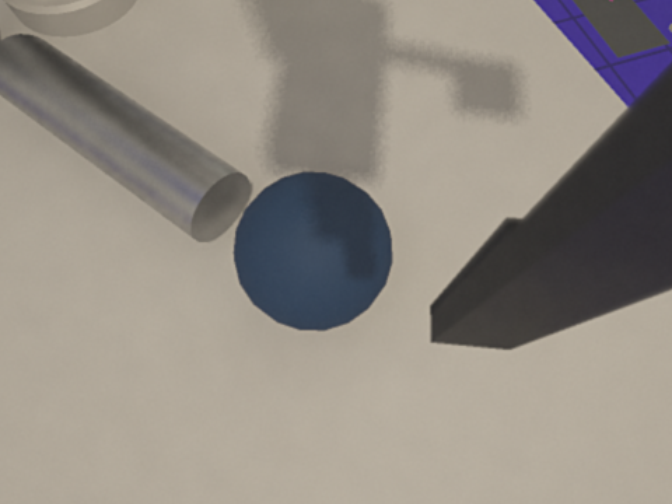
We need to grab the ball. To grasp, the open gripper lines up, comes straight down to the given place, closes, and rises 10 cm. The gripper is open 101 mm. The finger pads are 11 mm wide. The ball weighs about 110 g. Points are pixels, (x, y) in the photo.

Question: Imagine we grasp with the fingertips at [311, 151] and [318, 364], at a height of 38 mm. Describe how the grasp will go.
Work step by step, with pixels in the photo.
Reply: Way in: clear.
The fingers overlap it by 32 mm from their tips.
Width at the pads: 69 mm
Once gripped, the pads press on it about 10° from head-on.
Weight: about 110 g
Center of mass: [313, 251], 1 mm horizontally from the middle of where it's gripped
The pads can hold that.
Answer: It's held firmly, and lifts cleanly.
